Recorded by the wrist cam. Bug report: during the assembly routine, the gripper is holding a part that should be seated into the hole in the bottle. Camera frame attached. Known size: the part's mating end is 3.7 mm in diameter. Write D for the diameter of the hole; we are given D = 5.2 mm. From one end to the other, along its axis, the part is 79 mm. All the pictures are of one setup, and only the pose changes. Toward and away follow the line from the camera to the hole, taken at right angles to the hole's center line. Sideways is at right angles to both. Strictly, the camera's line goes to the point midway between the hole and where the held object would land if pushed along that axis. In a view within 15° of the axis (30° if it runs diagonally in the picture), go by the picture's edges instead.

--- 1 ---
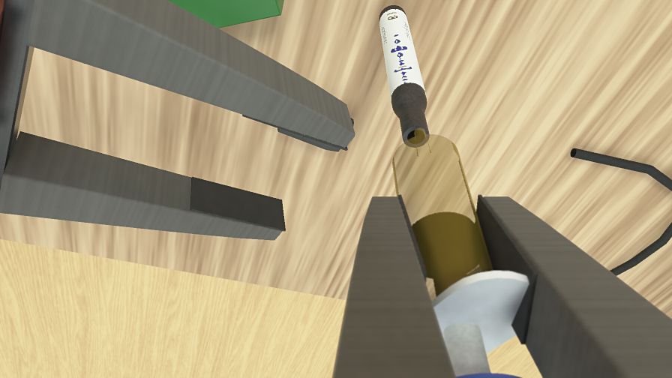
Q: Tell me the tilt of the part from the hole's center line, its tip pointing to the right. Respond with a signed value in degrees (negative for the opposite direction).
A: 0

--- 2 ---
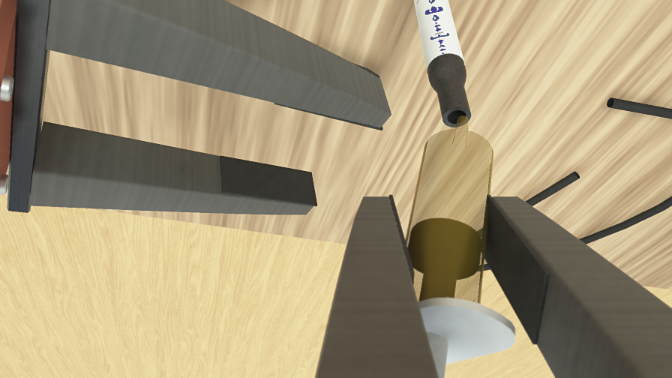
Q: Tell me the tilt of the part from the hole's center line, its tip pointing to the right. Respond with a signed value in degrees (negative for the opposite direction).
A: 14
